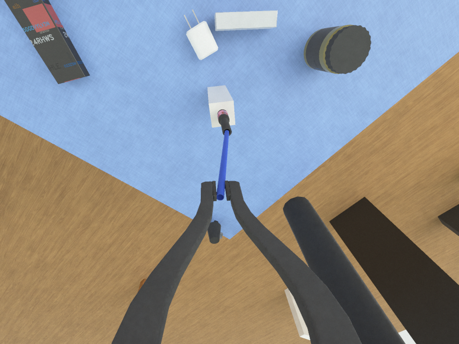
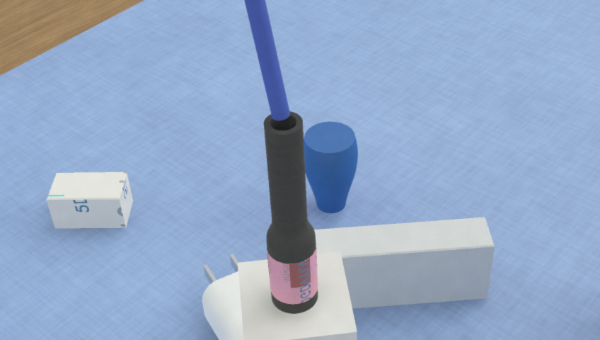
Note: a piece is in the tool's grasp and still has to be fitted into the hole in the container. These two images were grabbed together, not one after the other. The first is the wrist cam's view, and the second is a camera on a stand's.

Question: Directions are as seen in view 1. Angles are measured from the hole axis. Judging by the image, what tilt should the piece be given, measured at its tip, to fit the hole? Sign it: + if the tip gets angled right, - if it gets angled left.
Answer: -7°
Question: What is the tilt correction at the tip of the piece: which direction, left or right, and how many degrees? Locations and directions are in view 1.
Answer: Left, 7°
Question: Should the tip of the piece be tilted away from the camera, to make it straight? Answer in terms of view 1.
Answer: No
